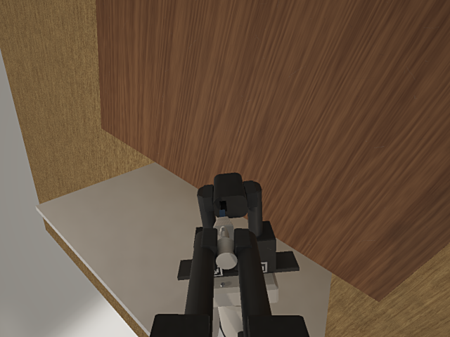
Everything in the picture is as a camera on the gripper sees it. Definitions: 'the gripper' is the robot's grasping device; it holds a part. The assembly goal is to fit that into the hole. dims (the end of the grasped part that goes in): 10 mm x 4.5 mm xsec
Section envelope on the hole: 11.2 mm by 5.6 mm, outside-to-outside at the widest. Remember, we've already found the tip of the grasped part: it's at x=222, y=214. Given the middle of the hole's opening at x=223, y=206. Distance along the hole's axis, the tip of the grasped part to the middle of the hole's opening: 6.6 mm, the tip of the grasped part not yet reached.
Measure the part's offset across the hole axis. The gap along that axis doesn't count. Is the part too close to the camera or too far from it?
Too far
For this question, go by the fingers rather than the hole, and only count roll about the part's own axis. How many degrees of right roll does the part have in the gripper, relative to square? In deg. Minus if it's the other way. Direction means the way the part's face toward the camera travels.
-8
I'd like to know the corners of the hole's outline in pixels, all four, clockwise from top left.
x=219, y=201, x=226, y=200, x=227, y=211, x=220, y=211
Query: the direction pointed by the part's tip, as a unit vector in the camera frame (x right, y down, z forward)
[-0.03, -0.43, 0.90]
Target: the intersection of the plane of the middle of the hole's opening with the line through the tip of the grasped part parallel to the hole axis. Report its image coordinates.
x=222, y=209
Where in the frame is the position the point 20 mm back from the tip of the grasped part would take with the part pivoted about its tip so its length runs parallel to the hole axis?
x=223, y=232
